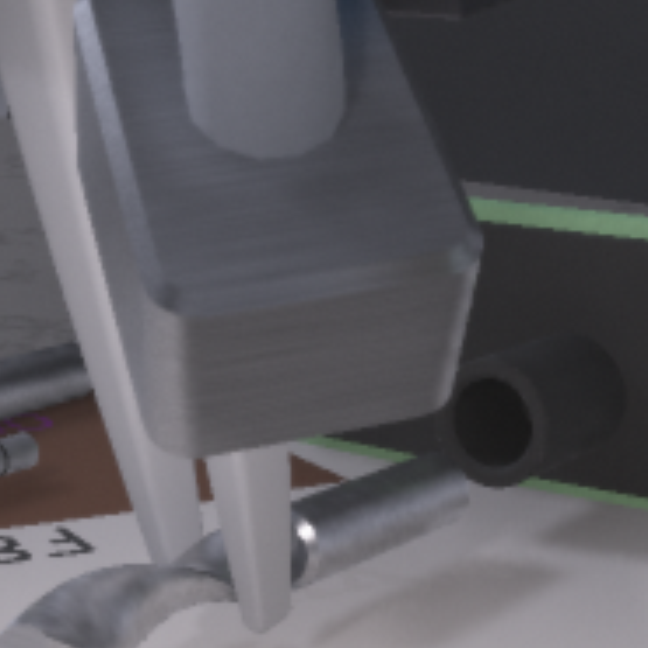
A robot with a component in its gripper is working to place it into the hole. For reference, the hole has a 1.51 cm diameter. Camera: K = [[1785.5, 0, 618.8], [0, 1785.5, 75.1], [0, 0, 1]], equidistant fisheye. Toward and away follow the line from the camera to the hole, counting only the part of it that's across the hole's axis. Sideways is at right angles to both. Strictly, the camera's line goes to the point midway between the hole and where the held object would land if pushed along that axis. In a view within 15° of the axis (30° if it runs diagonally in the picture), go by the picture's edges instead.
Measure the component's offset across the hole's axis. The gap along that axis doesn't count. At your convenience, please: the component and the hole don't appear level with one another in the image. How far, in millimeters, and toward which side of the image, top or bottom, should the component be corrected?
Toward the top, 6.6 mm

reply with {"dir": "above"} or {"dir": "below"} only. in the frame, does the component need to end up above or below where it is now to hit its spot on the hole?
{"dir": "above"}

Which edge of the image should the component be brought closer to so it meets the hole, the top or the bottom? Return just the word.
top

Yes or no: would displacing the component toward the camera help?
Yes

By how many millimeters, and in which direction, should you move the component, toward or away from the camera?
5.5 mm toward the camera
